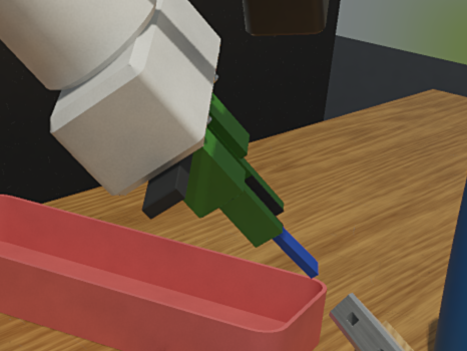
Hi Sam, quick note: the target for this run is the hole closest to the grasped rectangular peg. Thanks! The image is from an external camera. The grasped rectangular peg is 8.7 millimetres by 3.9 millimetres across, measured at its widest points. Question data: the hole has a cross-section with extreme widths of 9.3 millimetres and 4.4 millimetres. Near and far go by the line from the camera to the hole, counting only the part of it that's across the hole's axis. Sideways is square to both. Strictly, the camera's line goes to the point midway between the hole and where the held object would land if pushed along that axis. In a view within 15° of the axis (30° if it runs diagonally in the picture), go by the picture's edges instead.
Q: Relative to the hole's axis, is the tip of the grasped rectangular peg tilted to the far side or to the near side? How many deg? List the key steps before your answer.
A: If it were straight, the grasped rectangular peg would be seen about 60° from end-on
It's seen about 58° from end-on
Its tail end leans 60 - 58 = 2° to the near side, so its tip points to the far side
Answer: 2° to the far side
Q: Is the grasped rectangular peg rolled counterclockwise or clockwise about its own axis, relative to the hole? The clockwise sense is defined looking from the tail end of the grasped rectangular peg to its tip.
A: Clockwise
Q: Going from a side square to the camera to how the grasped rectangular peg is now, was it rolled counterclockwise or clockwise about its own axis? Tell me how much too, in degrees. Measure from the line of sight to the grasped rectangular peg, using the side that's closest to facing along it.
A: 26° clockwise
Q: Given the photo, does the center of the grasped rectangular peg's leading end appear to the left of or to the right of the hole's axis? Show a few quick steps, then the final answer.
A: Tip at (314, 270), hole at (352, 319)
Gap along the axis ≈ 32.4 mm
Pushed straight in, it lands at (357, 315)
Its miss has a component of 6.3 px right
Scale that way ≈ 2.2 px/mm
Offset = 6.3 / 2.2 = 2.9 mm
Answer: Right
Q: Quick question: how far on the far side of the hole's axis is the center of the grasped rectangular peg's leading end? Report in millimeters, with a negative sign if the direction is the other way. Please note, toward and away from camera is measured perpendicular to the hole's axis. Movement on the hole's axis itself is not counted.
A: -1.4
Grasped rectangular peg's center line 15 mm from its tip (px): (294, 249)
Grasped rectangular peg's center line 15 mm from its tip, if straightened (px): (294, 248)
